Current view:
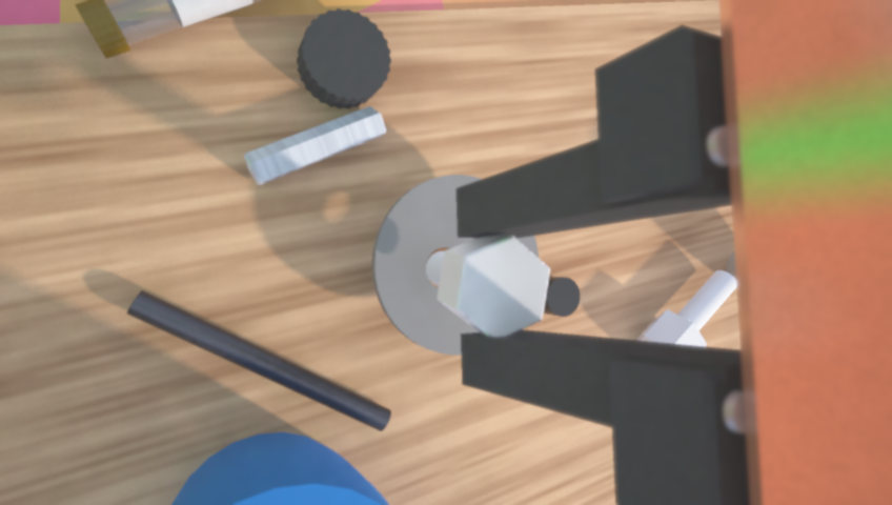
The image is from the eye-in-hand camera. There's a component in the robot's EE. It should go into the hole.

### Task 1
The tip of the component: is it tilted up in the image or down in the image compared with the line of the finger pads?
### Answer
Up
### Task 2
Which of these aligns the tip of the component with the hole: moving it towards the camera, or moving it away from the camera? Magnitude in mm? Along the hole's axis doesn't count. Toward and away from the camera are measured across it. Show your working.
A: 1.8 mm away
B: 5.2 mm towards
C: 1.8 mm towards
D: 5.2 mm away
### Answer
Tip at (442, 268), hole at (445, 268)
Gap along the axis ≈ 10.2 mm
Pushed straight in, it lands at (431, 268)
Its miss has a component of 13.7 px towards the camera
Scale that way ≈ 2.62 px/mm
Offset = 13.7 / 2.62 = 5.2 mm
So: D
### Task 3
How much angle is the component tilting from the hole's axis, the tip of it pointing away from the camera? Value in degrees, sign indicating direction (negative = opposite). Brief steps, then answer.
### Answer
Tip at (442, 268)
50 mm back along its center line: (497, 286)
If it were straight, that would be at (519, 271)
The difference has a component of 20.9 px towards the camera
At about 3.53 px/mm, that's 20.9 / 3.53 = 5.9 mm
Its tail end leans asin(5.9 / 50) = 7° that way, so its tip points away from the camera
So: 7
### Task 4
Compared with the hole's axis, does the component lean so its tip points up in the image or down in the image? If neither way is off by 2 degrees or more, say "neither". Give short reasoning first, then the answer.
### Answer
Tip at (442, 268)
50 mm back along its center line: (497, 286)
If it were straight, that would be at (519, 271)
The difference has a component of 15.7 px down in the image
At about 4.04 px/mm, that's 15.7 / 4.04 = 3.9 mm
Its tail end leans asin(3.9 / 50) = 4° that way, so its tip points up in the image
So: Up
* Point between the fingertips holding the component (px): (487, 284)
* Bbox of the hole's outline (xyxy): [425, 247, 463, 288]
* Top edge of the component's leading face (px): (443, 251)
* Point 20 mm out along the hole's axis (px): (469, 268)
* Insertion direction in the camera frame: [-0.39, 0.01, 0.92]
